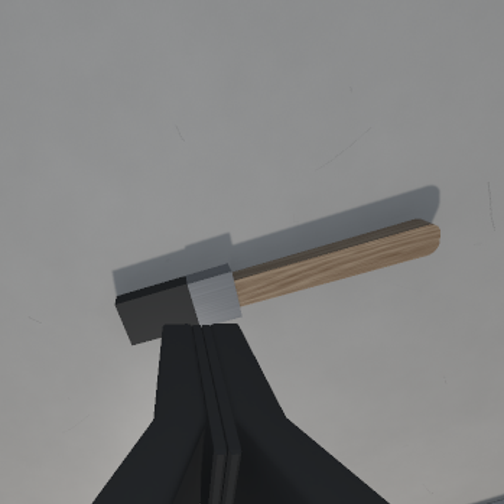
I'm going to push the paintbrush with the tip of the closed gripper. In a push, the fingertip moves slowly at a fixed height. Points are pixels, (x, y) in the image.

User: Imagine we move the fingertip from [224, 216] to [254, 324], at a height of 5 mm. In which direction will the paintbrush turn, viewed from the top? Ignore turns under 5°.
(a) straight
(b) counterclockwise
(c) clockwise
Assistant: b
